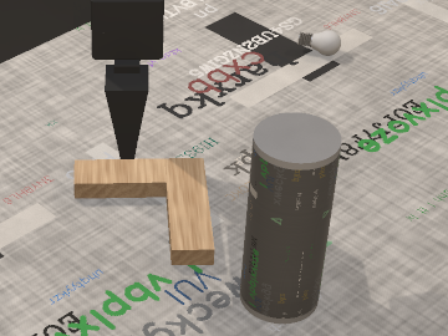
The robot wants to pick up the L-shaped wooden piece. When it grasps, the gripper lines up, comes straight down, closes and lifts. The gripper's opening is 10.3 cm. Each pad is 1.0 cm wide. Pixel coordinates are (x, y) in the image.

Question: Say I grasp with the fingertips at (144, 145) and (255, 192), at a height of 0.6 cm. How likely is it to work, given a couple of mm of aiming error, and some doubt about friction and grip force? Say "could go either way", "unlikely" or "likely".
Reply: unlikely
